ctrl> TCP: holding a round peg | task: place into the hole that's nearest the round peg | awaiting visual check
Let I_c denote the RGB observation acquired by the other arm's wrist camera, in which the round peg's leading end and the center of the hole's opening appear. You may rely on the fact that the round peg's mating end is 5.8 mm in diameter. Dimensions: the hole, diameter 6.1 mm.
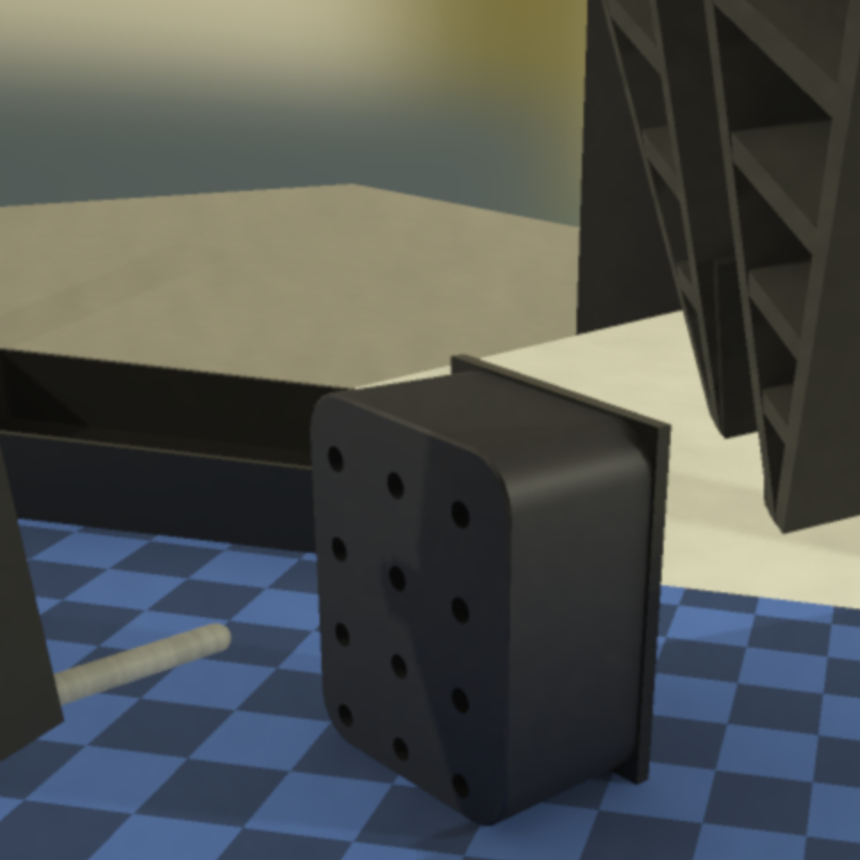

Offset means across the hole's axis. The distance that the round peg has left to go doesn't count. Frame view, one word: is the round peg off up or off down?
down
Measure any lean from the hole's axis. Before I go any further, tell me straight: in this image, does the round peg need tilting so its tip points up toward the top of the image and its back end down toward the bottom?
No
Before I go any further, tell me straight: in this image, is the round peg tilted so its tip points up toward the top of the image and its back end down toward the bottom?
Yes
